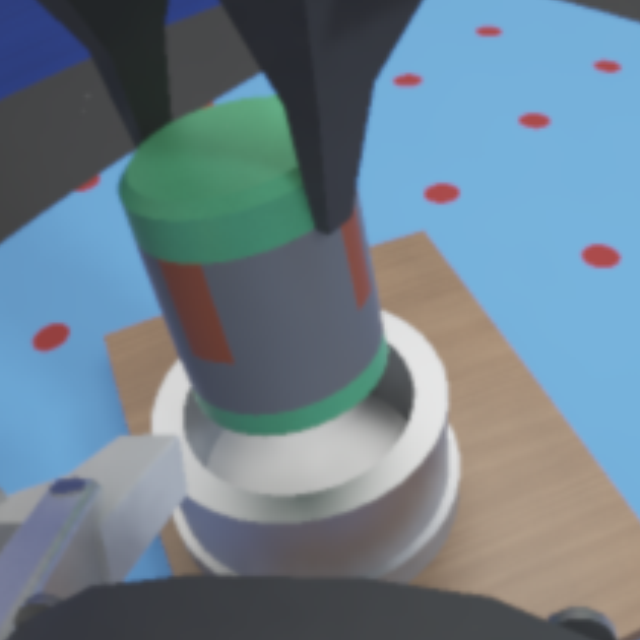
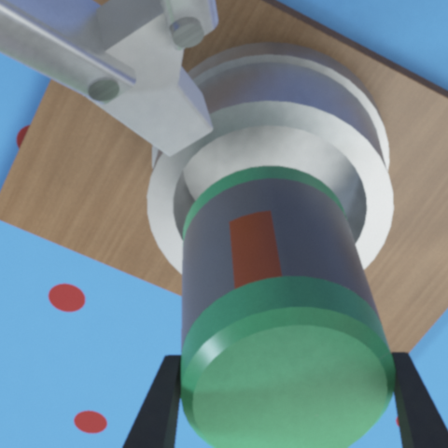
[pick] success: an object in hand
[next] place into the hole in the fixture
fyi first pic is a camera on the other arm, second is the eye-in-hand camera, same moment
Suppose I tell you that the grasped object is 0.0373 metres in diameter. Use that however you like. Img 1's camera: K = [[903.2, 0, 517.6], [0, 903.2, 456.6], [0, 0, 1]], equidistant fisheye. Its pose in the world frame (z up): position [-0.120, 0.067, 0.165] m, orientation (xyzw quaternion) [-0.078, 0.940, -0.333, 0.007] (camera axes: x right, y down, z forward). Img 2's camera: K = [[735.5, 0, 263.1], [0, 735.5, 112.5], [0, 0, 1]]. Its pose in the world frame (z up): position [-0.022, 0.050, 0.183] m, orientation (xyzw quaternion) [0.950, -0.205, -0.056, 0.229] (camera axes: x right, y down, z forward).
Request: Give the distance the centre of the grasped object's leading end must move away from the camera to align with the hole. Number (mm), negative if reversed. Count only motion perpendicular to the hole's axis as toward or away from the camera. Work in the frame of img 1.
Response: 1
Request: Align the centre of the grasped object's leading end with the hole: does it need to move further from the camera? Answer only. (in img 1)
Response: yes
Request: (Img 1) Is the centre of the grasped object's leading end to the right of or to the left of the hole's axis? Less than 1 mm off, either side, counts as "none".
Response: none
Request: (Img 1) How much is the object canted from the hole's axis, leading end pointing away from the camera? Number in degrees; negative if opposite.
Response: -4
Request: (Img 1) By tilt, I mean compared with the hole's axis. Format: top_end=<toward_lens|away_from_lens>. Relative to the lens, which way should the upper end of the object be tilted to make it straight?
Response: top_end=toward_lens
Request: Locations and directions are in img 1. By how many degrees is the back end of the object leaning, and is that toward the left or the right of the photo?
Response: 4°, toward the left.
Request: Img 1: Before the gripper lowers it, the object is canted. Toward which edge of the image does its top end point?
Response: Left
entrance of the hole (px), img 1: (297, 398)
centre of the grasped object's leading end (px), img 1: (291, 370)
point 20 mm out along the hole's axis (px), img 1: (281, 323)
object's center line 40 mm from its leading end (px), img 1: (239, 188)
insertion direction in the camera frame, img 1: [-0.04, 0.63, 0.78]
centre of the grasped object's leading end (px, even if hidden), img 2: (264, 231)
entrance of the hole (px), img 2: (269, 211)
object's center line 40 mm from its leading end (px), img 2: (285, 363)
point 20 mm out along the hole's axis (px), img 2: (269, 264)
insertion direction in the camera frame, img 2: [0.01, -0.46, 0.89]
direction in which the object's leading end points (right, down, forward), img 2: [-0.09, -0.45, 0.89]
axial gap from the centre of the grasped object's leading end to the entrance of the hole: 9 mm
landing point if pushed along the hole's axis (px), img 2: (265, 208)
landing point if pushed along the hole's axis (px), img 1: (298, 403)
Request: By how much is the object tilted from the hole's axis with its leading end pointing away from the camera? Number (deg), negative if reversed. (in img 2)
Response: 0
